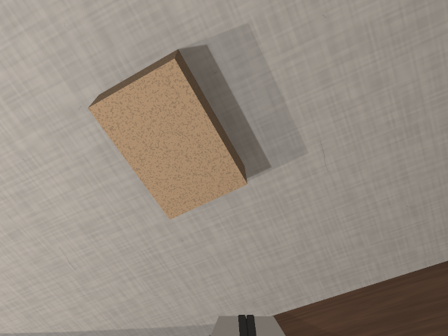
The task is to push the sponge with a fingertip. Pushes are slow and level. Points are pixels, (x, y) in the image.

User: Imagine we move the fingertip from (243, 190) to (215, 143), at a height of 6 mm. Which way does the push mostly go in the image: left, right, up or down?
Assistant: up

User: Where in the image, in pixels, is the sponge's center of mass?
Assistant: (173, 139)

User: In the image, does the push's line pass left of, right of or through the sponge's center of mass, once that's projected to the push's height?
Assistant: Right of it

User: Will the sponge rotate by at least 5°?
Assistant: Yes
